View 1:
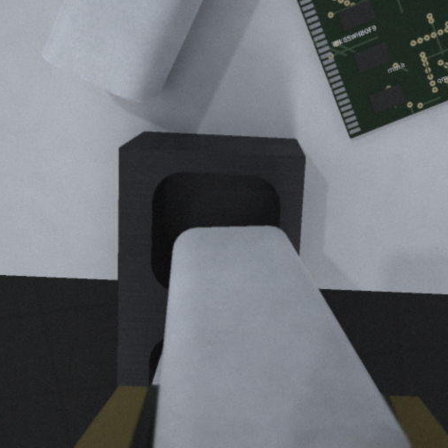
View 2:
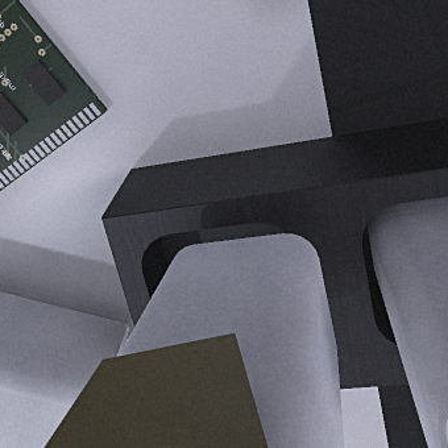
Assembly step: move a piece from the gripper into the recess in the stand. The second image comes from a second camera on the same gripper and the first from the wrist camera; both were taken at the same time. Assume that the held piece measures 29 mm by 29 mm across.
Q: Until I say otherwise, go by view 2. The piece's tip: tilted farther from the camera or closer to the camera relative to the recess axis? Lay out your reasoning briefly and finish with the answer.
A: Tip at (252, 307)
10 mm back along its center line: (246, 337)
If it were straight, that would be at (250, 345)
The difference has a component of 6.2 px closer to the camera
At about 4.64 px/mm, that's 6.2 / 4.64 = 1.3 mm
Its back end leans asin(1.3 / 10) = 7° that way, so its tip points farther from the camera
Answer: Farther
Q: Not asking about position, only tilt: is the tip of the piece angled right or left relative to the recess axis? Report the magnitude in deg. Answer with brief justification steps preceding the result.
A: Tip at (252, 307)
10 mm back along its center line: (246, 337)
If it were straight, that would be at (250, 345)
The difference has a component of 4.6 px left
At about 5.69 px/mm, that's 4.6 / 5.69 = 0.8 mm
Its back end leans asin(0.8 / 10) = 5° that way, so its tip points right
Answer: 5° right
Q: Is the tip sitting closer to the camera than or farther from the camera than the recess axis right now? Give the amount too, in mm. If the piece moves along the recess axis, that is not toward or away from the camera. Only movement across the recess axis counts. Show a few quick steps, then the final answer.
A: View 2: tip at (252, 307), recess at (227, 298)
View 1: tip at (231, 281), recess at (215, 235)
Let g be the gap along the axis, d the offset away from view 2's camera, and s the offset to the right in view 2
s ≈ 5.3 mm
In view 2 it looks 0.9 mm out along the axis: 0.61 g + 0.79 d - 0.03 s = 0.9
In view 1 it looks 6.5 mm across the axis (right is positive): -0.99 d - 0.11 s = 6.5
Solving: g = 11.0 mm, d = -7.2 mm
Answer: 7.2 mm closer
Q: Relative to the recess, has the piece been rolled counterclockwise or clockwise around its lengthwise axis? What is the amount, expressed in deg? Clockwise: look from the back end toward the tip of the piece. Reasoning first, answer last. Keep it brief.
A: Across its tip, its midline runs from (185, 314) to (324, 301)
Matched to the recess, that would run from (185, 313) to (324, 302)
So it's rolled about 1° counterclockwise
Answer: 1° counterclockwise
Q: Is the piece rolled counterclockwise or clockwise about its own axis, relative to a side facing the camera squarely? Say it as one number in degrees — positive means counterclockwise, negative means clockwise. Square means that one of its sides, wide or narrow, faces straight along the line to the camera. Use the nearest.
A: 22
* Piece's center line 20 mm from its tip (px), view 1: (240, 330)
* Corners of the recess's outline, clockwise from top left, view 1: (152, 170), (282, 176), (275, 297), (150, 291)
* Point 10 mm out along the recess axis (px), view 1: (211, 252)
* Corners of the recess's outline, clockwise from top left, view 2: (132, 239), (292, 217), (321, 357), (170, 369)
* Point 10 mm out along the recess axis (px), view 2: (223, 330)
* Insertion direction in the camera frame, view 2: [0.14, -0.28, 0.95]
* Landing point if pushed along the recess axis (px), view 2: (254, 274)
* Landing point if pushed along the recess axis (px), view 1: (233, 260)
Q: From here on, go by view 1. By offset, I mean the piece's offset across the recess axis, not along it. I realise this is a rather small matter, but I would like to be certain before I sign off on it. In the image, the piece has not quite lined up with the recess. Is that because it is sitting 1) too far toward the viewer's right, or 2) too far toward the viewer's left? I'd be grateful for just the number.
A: 1
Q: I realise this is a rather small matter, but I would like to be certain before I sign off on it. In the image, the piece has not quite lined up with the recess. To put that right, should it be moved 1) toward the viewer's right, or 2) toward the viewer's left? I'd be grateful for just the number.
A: 2
